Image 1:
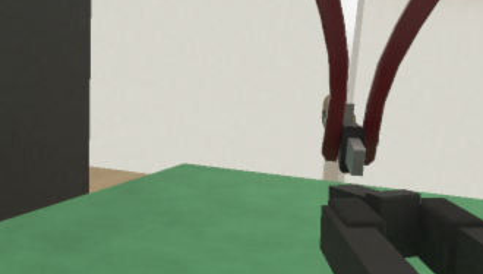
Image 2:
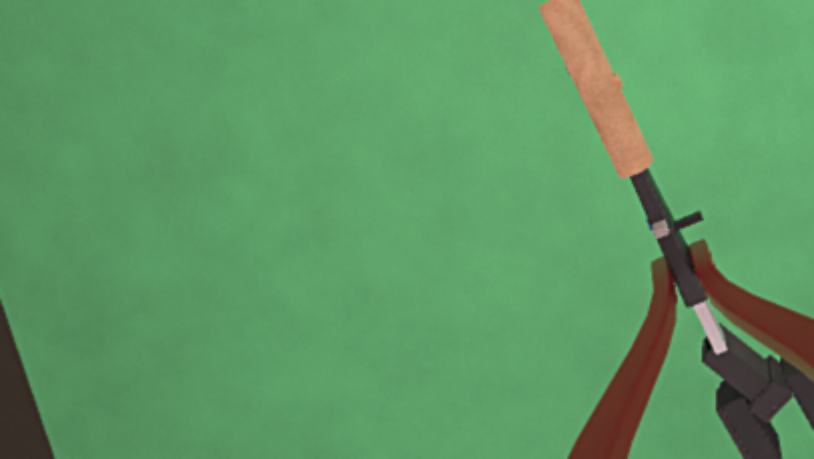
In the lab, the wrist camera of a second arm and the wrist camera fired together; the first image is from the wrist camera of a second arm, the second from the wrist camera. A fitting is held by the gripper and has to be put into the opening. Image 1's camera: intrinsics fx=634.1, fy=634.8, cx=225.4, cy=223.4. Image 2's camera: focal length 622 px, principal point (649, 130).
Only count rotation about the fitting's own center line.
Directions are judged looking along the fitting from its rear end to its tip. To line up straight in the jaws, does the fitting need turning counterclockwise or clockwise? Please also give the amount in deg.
counterclockwise, 3°
